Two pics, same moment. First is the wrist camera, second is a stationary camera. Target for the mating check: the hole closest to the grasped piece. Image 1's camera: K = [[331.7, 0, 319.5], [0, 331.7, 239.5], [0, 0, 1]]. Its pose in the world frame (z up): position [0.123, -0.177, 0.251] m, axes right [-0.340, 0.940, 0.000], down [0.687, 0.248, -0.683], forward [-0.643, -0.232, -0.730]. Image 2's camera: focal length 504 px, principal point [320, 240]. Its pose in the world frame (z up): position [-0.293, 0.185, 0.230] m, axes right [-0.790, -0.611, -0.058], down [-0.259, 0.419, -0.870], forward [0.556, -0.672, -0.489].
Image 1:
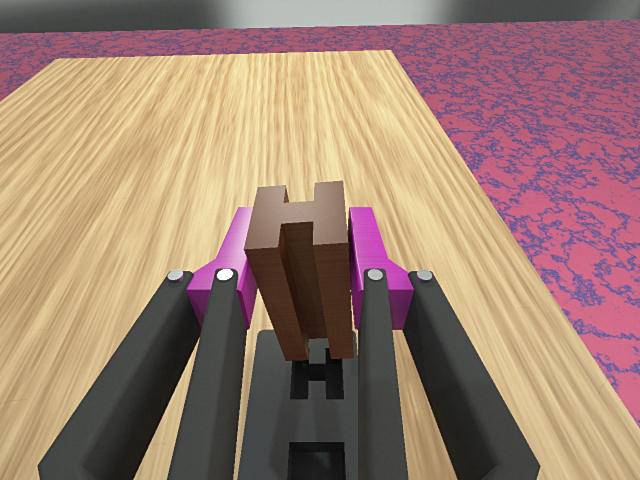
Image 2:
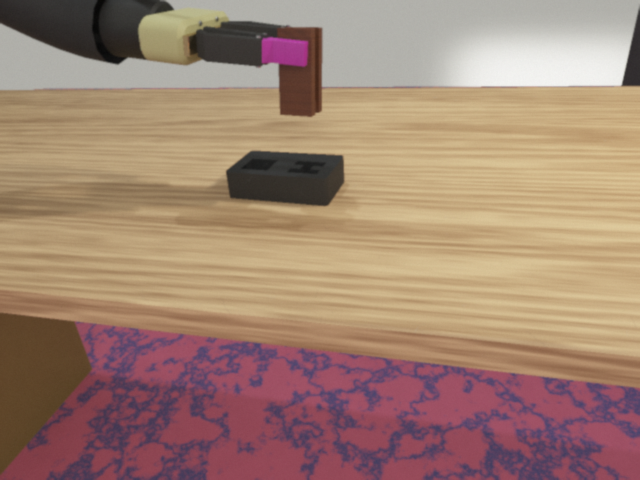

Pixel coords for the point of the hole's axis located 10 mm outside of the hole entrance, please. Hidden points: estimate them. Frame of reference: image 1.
[317, 366]
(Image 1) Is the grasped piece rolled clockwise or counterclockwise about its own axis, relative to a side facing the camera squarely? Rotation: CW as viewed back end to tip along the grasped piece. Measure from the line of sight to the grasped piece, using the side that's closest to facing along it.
clockwise
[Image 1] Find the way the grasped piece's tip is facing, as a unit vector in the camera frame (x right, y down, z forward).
[0.10, 0.70, 0.70]
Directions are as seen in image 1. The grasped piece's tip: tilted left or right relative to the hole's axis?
right
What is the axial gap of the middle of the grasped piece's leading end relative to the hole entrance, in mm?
60.0 mm
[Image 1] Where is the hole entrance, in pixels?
[317, 372]
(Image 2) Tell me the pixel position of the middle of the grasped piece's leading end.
[301, 112]
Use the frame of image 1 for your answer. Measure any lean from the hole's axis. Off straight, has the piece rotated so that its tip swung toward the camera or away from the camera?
Toward the camera
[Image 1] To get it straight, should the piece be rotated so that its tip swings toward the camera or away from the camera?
Away from the camera
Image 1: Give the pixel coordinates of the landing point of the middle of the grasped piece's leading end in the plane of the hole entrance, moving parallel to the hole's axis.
[319, 373]
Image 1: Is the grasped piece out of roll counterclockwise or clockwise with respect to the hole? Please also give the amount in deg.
0°
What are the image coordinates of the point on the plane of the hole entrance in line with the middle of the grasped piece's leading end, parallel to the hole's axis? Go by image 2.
[305, 167]
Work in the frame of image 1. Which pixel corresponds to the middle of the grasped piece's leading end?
[319, 328]
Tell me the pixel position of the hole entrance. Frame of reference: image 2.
[306, 167]
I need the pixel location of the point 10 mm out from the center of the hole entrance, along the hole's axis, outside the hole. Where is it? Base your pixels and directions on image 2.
[306, 158]
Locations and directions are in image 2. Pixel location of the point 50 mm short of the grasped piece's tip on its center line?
[300, 61]
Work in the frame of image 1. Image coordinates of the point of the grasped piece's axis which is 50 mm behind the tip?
[308, 267]
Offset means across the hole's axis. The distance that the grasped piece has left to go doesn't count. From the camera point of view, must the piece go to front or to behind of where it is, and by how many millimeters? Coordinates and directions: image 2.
To behind, 1.4 mm
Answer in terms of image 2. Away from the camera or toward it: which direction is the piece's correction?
Away from the camera.
